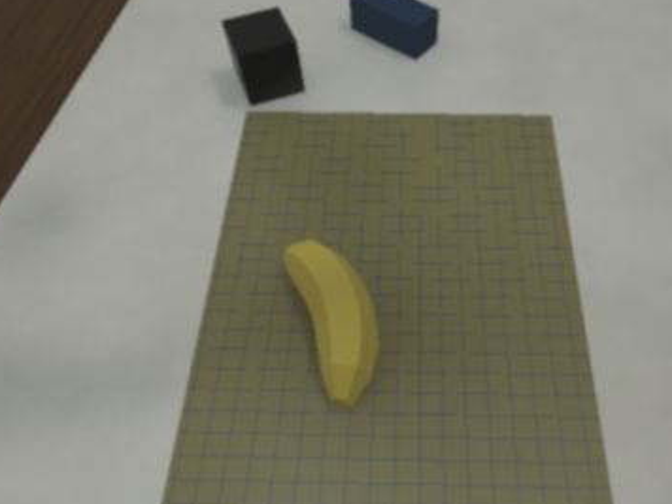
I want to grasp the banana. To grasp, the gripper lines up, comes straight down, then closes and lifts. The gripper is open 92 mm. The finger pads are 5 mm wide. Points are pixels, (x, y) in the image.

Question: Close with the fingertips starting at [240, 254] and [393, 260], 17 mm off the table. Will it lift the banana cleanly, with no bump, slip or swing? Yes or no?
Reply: No
